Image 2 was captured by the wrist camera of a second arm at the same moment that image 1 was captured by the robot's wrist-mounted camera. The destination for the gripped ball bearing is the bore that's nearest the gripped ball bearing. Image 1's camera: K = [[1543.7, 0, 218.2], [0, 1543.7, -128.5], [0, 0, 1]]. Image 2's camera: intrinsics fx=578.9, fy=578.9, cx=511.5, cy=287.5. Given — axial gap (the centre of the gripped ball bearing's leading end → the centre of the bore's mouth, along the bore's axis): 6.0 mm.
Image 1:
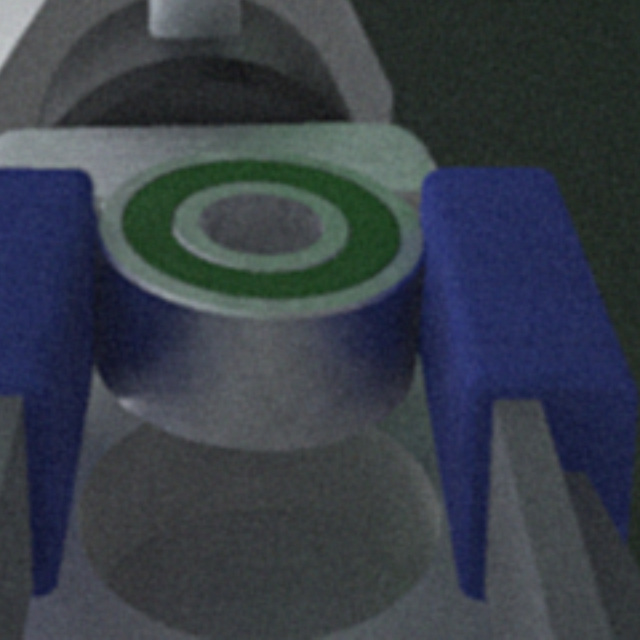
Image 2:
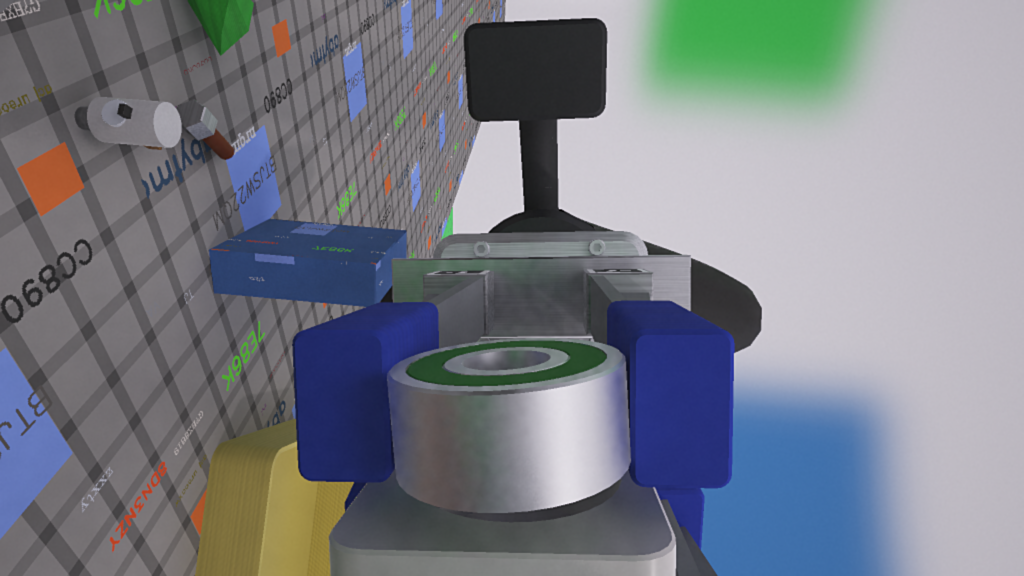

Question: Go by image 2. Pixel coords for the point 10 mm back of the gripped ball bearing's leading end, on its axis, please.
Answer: (506, 365)

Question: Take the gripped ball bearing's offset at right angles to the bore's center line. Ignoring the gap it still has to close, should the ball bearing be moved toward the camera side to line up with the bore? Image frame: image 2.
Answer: No

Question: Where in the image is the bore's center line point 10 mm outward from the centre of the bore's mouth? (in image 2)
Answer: (516, 394)

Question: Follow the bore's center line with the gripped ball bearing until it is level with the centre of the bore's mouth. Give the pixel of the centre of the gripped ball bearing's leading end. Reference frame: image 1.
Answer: (254, 415)

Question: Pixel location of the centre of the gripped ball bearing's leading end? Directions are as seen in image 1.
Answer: (253, 348)

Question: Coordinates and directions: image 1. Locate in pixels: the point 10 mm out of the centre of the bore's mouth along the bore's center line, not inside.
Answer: (257, 384)

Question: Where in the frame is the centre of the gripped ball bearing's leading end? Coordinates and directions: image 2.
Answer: (513, 457)

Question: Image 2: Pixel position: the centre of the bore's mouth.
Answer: (517, 472)

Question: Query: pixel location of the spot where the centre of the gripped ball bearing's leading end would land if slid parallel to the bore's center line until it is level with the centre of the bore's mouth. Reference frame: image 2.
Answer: (514, 511)

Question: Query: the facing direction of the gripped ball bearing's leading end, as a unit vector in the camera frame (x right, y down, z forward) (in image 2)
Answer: [0.07, 0.99, 0.09]

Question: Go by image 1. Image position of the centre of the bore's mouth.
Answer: (258, 506)

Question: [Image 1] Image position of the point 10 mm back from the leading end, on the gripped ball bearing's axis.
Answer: (260, 230)

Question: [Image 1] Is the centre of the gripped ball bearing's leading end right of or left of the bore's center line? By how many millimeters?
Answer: Left, 0.3 mm

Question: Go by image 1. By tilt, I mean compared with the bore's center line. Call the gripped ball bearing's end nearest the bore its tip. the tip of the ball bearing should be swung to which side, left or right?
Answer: right

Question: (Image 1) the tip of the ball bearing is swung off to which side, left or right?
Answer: left
